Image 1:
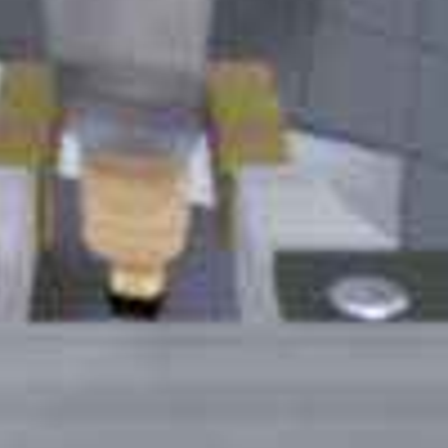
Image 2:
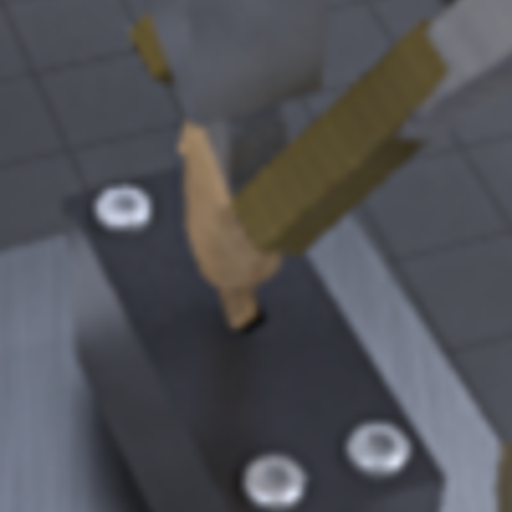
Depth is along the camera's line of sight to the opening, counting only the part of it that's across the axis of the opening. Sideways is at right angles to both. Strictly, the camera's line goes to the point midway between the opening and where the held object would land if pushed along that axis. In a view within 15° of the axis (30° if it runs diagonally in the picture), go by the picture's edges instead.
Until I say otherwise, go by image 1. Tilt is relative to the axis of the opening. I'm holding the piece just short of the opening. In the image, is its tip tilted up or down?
Down
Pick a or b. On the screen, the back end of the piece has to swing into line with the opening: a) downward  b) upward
a
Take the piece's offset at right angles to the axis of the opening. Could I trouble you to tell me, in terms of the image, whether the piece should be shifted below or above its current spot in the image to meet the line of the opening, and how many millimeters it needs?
Below, 1.8 mm
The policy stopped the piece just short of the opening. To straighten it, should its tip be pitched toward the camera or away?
Its tip should be pitched toward the camera.
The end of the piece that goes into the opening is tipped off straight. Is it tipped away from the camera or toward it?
away
